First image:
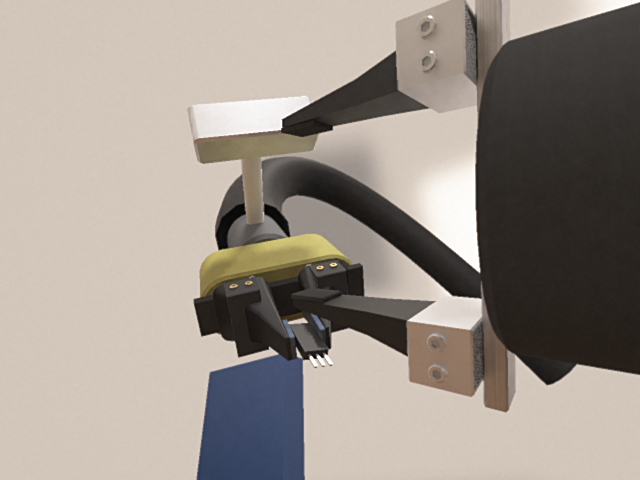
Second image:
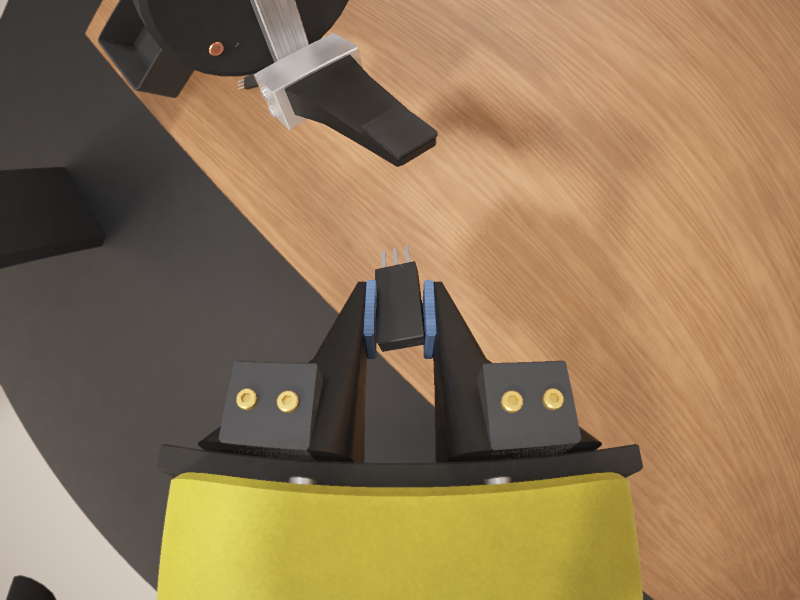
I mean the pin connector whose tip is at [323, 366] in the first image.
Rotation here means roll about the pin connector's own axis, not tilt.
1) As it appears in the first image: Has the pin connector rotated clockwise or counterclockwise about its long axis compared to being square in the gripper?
clockwise
